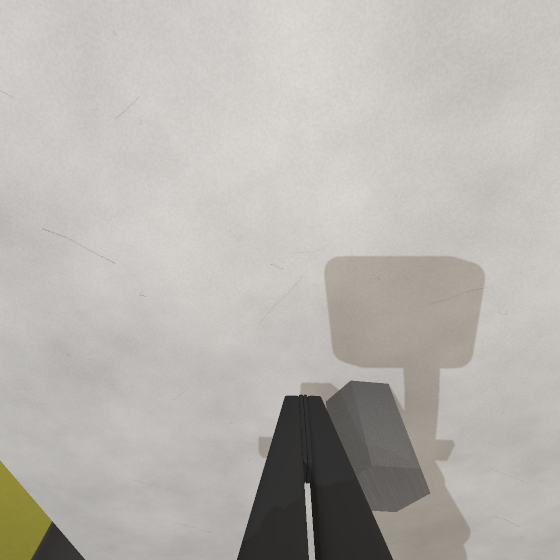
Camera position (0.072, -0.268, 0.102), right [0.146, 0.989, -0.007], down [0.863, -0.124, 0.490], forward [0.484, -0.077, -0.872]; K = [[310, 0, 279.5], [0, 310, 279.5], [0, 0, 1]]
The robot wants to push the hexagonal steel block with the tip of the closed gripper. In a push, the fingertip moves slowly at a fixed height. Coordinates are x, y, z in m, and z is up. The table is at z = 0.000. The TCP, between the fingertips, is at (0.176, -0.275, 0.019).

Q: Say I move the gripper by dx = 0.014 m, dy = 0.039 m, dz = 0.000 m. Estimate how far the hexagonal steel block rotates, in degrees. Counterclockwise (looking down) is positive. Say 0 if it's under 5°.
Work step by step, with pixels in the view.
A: The push goes from (302, 405) to (401, 419).
In the view, it goes mostly right.
The center of mass is at (371, 442).
The push's line passes above the center of mass.
Pushing right, above the center of mass, turns it clockwise.
Answer: -55
